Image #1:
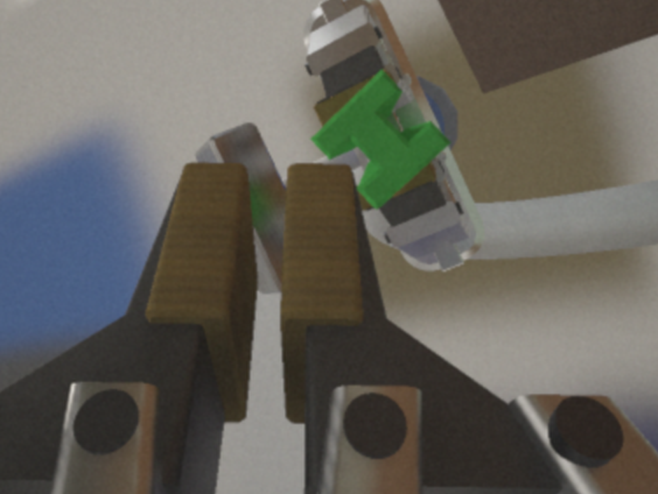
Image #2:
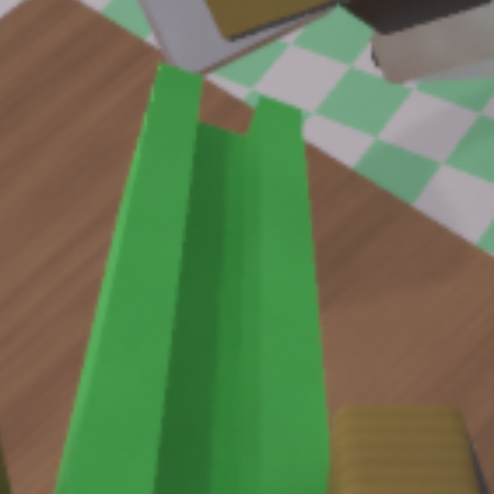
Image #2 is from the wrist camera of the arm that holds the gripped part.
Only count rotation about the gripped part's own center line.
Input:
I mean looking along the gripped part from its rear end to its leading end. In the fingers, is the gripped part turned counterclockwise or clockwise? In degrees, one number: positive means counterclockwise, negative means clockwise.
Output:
-18
